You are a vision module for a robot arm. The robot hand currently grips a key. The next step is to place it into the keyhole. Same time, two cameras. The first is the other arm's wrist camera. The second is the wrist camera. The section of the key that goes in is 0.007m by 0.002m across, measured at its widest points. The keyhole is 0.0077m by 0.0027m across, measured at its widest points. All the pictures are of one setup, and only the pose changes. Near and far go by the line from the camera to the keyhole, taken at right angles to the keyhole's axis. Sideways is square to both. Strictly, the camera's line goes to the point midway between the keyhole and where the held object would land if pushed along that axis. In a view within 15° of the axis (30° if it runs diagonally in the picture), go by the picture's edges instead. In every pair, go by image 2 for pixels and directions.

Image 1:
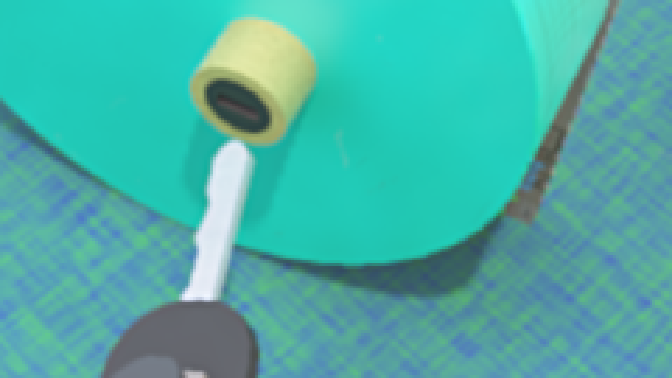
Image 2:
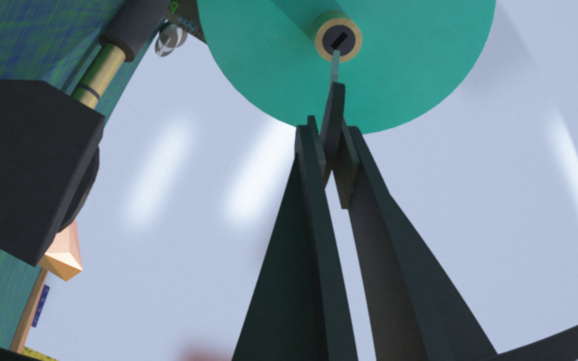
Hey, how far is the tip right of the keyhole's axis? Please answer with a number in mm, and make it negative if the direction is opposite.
-3.4
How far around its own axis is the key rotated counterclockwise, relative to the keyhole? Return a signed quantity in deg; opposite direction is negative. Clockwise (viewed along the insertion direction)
32
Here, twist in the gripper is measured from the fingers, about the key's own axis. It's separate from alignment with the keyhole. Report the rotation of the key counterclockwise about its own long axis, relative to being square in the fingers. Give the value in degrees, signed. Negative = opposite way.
-3
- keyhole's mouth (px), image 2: (339, 40)

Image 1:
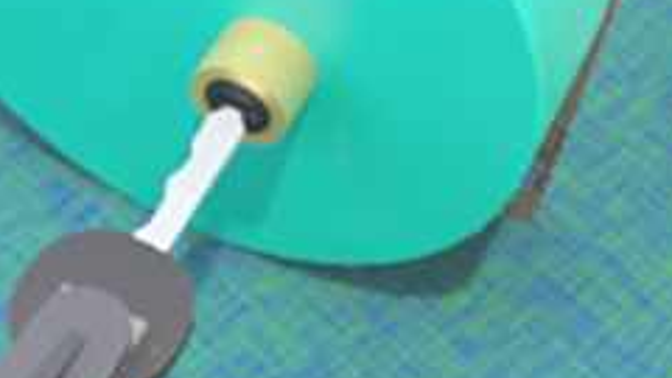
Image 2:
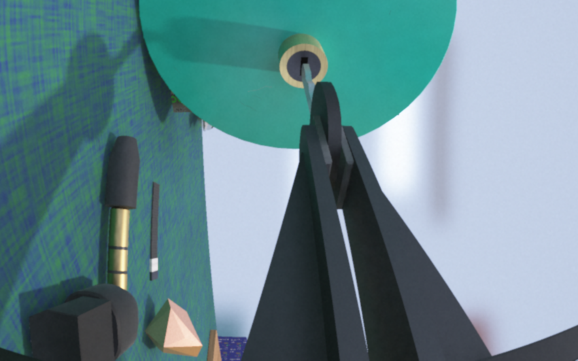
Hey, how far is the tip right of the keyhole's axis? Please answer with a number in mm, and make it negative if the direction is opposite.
0.0
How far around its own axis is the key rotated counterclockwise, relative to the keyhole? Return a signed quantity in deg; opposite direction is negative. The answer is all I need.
0
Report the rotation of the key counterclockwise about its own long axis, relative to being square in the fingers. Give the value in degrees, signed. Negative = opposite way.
0
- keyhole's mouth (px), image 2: (303, 66)

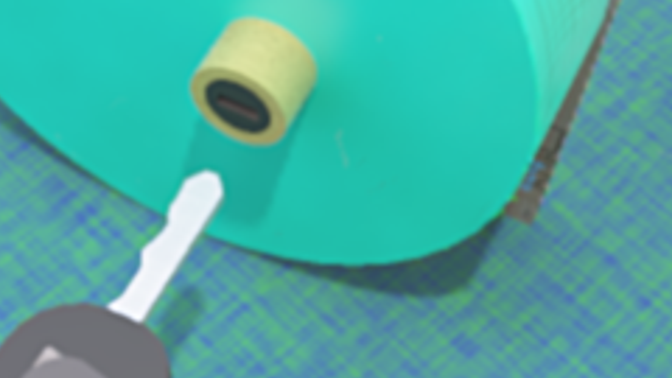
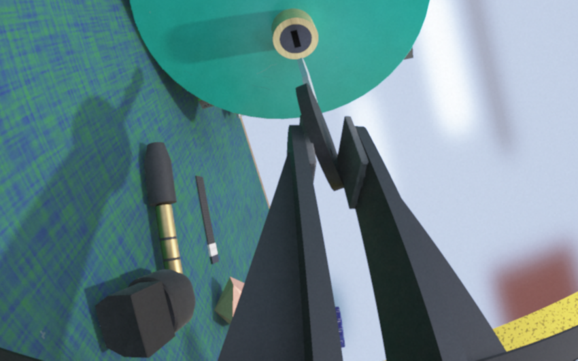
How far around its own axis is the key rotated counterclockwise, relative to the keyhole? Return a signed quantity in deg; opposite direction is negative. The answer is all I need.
9
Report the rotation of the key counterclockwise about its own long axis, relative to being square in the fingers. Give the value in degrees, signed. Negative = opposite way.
26
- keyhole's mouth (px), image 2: (295, 38)
